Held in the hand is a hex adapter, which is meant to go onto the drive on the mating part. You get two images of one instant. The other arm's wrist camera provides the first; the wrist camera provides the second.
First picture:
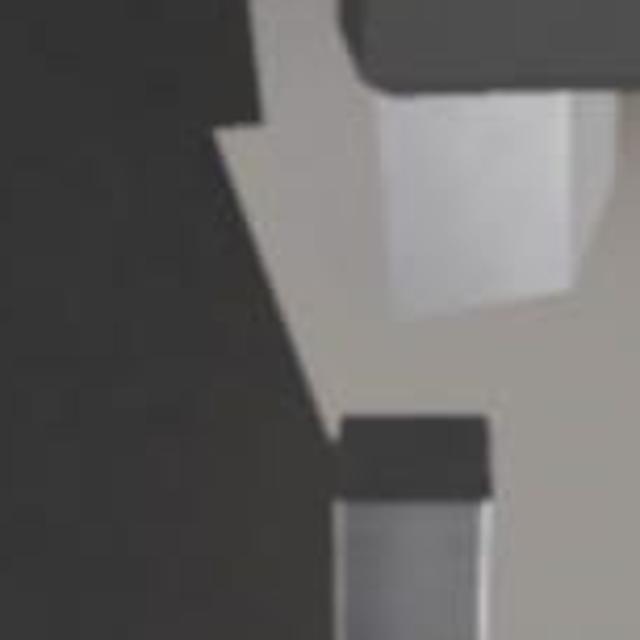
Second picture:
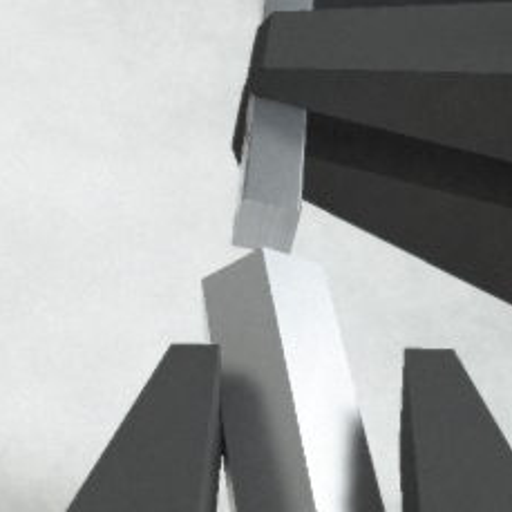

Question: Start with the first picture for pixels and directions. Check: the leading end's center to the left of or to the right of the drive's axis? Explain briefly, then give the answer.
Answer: Leading end at [448, 210], drive at [414, 457]
Gap along the axis ≈ 11.6 mm
Pushed straight on, it lands at [446, 457]
Its miss has a component of 32.6 px to the right
Scale that way ≈ 24.44 px/mm
Offset = 32.6 / 24.44 = 1.3 mm
=> Right
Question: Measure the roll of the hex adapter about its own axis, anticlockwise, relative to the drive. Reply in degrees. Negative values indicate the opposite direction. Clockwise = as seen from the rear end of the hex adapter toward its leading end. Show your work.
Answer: Across its leading end, its midline runs from [289, 238] to [605, 181]
Matched to the drive, that would run from [287, 216] to [610, 203]
So it's rolled about 12° anticlockwise
=> 12
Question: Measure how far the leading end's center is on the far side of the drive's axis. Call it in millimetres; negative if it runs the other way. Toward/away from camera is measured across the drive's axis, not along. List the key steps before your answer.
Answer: The first picture: leading end at [448, 210], drive at [414, 457]
The second picture: leading end at [261, 294], drive at [265, 227]
Let g be the gap along the axis, d the offset away from the first picture's camera, and s the offset to the right in the first picture
s ≈ 1.3 mm
In the first picture it looks 9.5 mm out along the axis: 0.82 g + 0.57 d = 9.5
In the second picture it looks 0.2 mm across the axis (right is positive): -0.99 d + 0.14 s = 0.2
Solving: g = 11.6 mm, d = 0.0 mm
=> 0.0
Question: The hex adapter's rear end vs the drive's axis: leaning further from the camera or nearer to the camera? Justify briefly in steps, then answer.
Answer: If it were straight, the hex adapter would be seen about 61° from end-on
It's seen about 48° from end-on
Its rear end leans 61 - 48 = 13° nearer to the camera, so its leading end points further from the camera
=> Nearer
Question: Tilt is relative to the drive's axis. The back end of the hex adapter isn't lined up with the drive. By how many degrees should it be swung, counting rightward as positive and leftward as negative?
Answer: +3°
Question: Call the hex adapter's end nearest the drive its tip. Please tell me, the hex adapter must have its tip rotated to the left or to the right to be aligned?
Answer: To the left.
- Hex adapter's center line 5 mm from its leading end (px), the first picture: [443, 110]
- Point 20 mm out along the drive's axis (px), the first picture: [414, 11]
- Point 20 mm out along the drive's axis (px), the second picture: [253, 368]
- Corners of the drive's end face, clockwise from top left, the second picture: [241, 198], [302, 210], [289, 256], [230, 245]
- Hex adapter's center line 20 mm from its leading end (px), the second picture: [297, 472]
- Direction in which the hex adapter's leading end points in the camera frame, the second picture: [-0.17, -0.54, 0.82]
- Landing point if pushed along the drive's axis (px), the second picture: [268, 218]
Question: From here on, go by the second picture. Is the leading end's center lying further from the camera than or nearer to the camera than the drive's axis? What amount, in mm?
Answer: Nearer, 1.3 mm
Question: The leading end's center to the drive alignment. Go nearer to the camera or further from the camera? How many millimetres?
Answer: Further, 1.3 mm
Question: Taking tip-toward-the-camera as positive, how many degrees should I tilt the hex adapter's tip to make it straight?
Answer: -5 degrees
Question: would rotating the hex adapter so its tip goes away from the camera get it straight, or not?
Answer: yes
